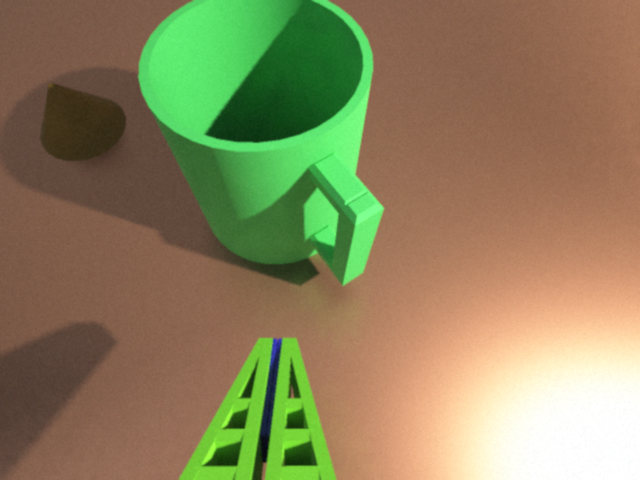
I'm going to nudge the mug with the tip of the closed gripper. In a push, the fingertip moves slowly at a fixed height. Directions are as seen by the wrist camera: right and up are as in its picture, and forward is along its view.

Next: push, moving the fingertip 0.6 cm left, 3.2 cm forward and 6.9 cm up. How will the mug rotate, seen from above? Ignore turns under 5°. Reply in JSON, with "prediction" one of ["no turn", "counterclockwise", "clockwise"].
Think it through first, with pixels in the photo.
The push goes from (278, 351) to (272, 141).
In the photo, it goes mostly up.
The center of mass is at (278, 161). Projected to the push's height, it's at (270, 102).
The push's line passes through the center of mass.
Pushing up, through the center of mass, slides it with almost no turn.
Answer: {"prediction": "no turn"}

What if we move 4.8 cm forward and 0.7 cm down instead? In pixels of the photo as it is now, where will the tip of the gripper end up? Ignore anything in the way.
(290, 334)

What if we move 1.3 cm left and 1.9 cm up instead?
(233, 284)

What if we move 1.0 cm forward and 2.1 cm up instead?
(281, 275)

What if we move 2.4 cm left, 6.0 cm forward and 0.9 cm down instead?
(238, 334)
